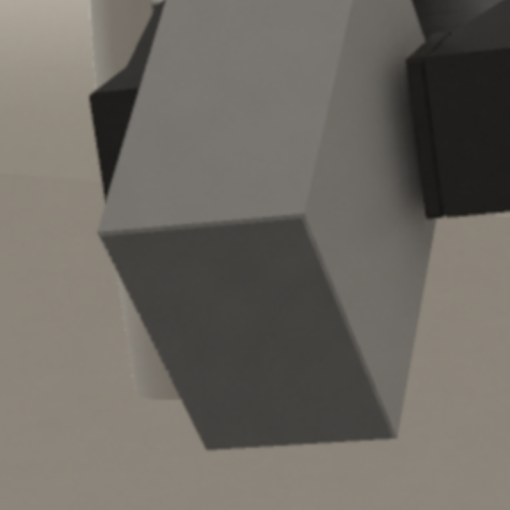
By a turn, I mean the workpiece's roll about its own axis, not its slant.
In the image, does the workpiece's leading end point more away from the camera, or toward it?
Toward

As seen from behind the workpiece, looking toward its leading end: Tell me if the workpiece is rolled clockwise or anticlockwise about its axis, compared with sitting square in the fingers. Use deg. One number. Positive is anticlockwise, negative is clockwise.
-4

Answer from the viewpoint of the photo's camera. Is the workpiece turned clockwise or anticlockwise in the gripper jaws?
Anticlockwise

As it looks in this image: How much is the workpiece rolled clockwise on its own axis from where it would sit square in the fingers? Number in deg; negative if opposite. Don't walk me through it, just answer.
-4
